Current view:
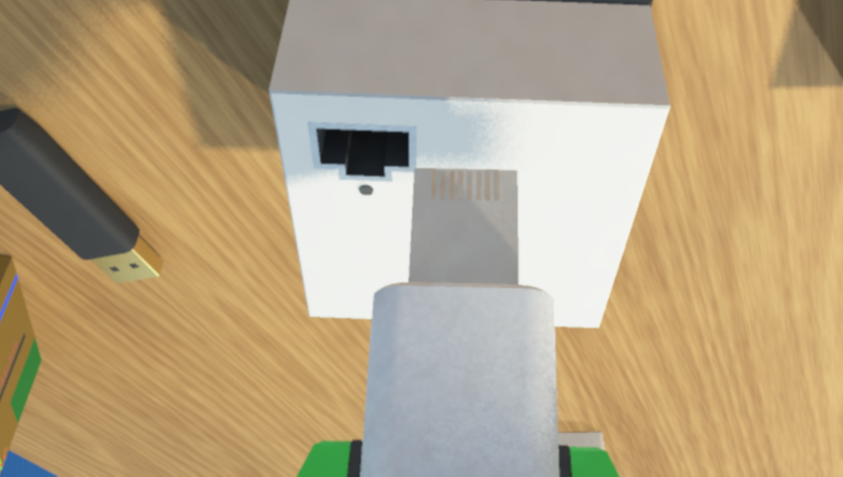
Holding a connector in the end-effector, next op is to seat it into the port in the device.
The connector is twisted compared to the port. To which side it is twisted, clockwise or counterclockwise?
Counterclockwise
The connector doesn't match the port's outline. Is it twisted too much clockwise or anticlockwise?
anticlockwise
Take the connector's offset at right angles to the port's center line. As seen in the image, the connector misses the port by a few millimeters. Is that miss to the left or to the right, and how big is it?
To the right, 12.8 mm
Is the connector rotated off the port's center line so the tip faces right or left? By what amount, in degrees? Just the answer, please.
left, 1°
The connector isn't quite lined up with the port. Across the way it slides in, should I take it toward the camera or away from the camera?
away
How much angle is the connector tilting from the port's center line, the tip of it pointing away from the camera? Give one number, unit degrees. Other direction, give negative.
-12
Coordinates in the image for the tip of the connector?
(465, 181)
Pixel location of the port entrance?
(363, 147)
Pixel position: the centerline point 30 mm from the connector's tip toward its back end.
(460, 449)
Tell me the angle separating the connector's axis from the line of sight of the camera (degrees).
62°
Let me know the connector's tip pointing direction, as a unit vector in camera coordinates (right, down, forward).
[0.03, -0.89, 0.46]
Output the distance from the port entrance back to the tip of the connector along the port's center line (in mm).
12.0 mm
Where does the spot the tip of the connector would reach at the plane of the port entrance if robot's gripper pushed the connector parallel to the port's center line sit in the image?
(466, 107)
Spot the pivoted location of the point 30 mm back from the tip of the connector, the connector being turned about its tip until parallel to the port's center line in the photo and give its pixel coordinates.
(461, 428)
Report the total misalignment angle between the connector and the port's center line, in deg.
12°
